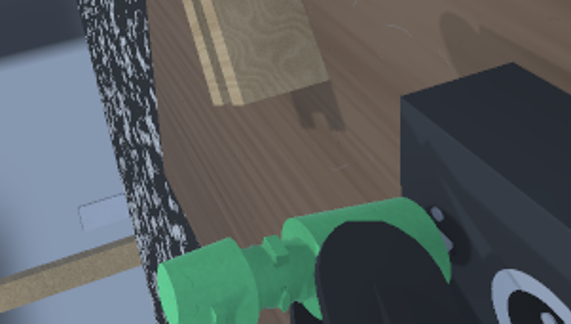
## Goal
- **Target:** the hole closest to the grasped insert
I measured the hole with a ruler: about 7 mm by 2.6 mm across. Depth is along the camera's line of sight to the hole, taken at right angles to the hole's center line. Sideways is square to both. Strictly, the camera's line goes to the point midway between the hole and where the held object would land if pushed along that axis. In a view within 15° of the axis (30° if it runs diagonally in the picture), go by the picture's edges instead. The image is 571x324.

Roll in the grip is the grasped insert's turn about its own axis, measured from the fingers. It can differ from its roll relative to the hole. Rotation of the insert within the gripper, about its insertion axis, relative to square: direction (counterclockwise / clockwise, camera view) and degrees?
counterclockwise, 26°
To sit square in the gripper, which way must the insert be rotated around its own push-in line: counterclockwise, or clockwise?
It must be rotated clockwise, by 26 degrees.
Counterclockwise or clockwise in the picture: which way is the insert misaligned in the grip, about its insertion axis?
counterclockwise
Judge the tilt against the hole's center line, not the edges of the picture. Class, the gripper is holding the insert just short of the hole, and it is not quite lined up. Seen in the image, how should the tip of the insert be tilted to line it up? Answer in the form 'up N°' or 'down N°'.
up 5°
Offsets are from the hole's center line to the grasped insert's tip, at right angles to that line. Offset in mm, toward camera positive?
1.5 mm
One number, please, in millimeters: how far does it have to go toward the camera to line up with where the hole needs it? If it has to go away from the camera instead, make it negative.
-1.5 mm
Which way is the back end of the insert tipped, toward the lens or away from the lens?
Toward the lens
